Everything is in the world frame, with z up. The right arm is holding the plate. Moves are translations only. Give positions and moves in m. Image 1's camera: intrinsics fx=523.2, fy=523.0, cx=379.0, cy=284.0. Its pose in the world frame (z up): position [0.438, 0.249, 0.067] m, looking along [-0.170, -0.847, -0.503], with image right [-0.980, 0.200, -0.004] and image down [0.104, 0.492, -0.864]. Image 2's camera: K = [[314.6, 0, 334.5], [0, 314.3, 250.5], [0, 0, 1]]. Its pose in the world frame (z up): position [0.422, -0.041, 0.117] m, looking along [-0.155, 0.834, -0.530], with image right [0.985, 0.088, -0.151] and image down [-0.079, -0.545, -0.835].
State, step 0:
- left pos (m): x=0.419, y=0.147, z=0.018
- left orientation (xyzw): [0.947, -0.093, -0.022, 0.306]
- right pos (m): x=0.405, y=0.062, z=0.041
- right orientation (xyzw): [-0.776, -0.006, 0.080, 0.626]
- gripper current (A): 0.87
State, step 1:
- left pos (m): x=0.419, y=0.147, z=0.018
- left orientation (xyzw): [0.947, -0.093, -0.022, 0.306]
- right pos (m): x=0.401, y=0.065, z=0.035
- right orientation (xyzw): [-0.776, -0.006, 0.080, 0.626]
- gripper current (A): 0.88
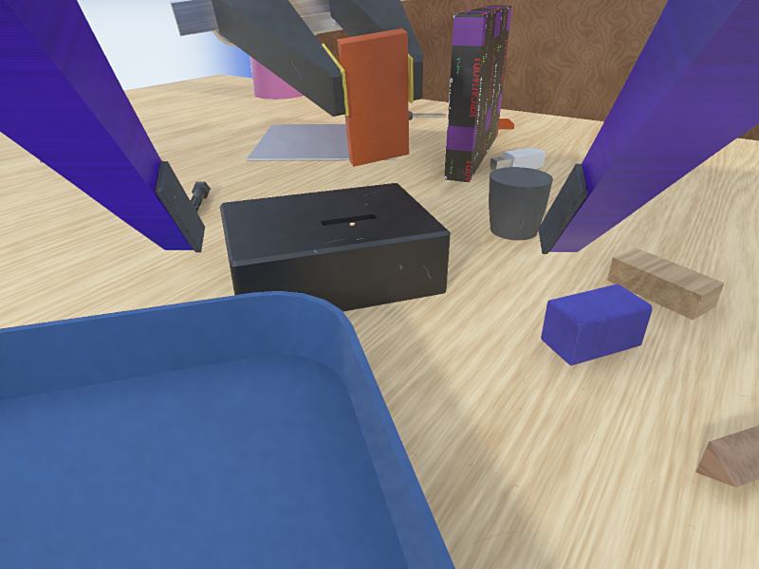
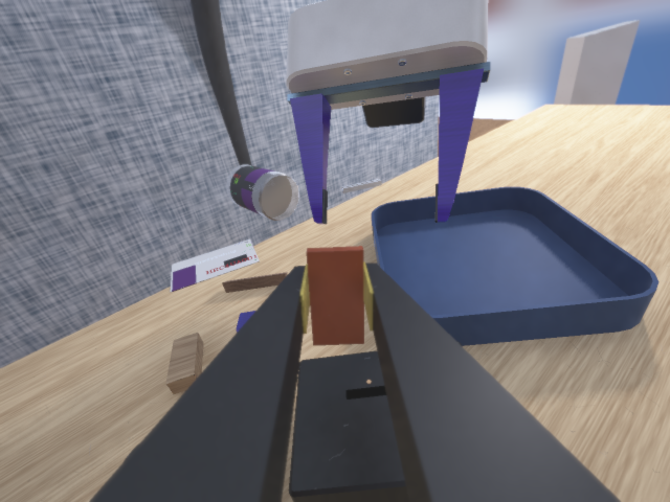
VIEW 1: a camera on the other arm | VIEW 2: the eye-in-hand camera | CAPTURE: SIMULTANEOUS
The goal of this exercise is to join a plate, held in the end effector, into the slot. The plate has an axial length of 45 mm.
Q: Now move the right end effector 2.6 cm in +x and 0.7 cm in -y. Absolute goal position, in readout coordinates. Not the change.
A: x=0.427, y=0.058, z=0.035
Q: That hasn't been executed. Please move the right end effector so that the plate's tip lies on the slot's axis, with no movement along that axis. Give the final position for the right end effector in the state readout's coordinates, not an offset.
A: x=0.413, y=0.058, z=0.035
